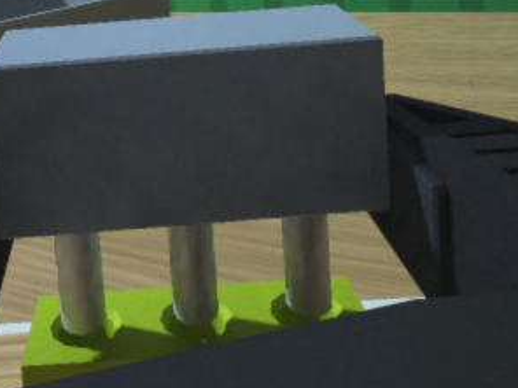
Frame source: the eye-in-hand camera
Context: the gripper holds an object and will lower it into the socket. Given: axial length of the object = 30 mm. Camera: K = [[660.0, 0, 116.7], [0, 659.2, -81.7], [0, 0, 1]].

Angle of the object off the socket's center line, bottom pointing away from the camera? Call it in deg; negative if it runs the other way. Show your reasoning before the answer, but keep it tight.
If it were straight, the object would be seen about 59° from end-on
It's seen about 53° from end-on
Its rear end leans 59 - 53 = 6° closer to the camera, so its bottom points farther from the camera
So: 6
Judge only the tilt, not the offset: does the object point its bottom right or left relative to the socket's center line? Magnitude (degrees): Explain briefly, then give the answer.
Bottom at (196, 310)
30 mm back along its center line: (175, 36)
If it were straight, that would be at (174, 29)
The difference has a component of 0.4 px right
At about 9.63 px/mm, that's 0.4 / 9.63 = 0.0 mm
Its rear end leans asin(0.0 / 30) = 0° that way
So: 0°
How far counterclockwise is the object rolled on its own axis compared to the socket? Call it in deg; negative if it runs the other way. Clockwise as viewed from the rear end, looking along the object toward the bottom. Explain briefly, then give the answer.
Across its bottom, its midline runs from (64, 320) to (329, 299)
Matched to the socket, that would run from (64, 319) to (329, 300)
So it's rolled about 1° counterclockwise
So: 1
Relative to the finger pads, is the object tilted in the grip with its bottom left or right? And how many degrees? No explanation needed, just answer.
0°
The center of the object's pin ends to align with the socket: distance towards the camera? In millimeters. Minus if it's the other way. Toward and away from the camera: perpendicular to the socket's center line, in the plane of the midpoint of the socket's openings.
-1.5
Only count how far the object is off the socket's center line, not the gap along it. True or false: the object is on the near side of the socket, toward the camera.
True
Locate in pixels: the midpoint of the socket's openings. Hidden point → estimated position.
(196, 317)
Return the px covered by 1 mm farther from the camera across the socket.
5.6
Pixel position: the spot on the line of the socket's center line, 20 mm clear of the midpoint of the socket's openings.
(181, 134)
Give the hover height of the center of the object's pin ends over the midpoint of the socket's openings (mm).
1.7 mm
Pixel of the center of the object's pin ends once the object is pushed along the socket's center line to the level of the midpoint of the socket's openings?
(197, 325)
